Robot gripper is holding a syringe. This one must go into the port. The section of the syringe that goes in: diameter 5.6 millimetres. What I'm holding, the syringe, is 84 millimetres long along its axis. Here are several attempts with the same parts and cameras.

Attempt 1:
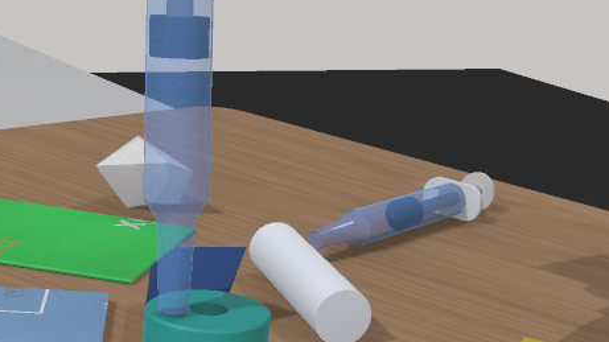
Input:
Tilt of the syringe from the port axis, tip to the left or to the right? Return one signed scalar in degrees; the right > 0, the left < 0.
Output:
+4
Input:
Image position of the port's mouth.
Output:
(208,309)
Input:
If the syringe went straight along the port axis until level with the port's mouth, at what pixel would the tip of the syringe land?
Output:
(173,313)

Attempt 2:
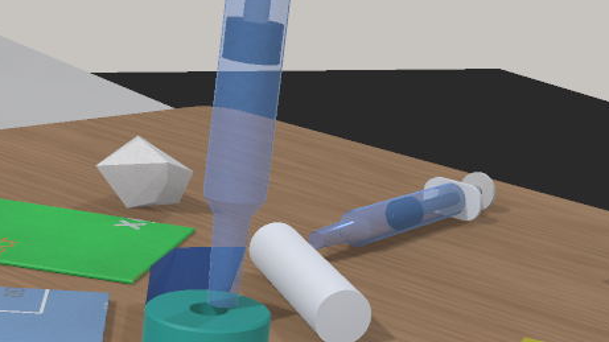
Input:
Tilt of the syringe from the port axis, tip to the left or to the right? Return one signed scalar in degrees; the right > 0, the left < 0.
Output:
-1
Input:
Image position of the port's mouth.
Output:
(208,309)
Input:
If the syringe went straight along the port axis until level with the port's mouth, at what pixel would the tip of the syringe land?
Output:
(221,305)

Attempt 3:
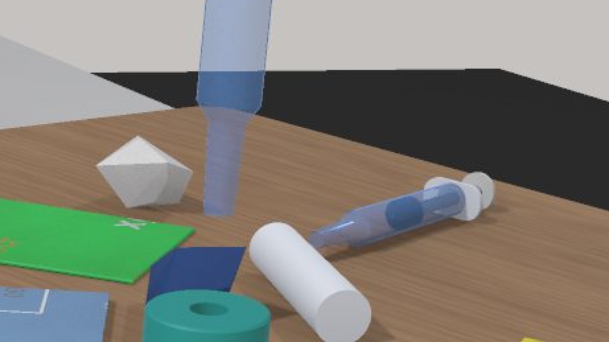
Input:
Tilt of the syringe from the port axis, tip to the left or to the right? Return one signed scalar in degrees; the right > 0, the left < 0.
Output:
0
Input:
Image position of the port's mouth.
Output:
(208,309)
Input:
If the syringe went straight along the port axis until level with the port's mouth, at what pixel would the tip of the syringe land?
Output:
(208,309)

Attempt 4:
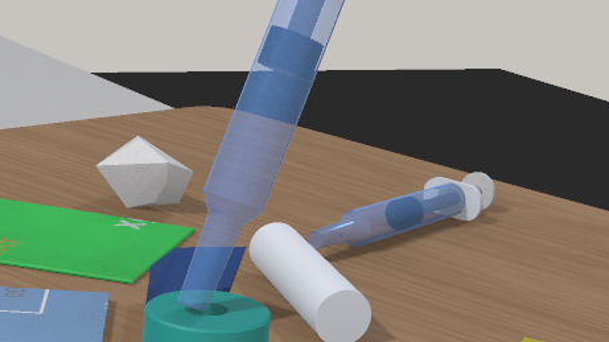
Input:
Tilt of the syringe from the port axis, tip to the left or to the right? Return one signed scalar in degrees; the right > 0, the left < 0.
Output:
-16
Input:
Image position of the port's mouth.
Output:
(208,309)
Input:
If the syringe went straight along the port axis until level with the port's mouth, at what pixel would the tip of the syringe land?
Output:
(191,312)
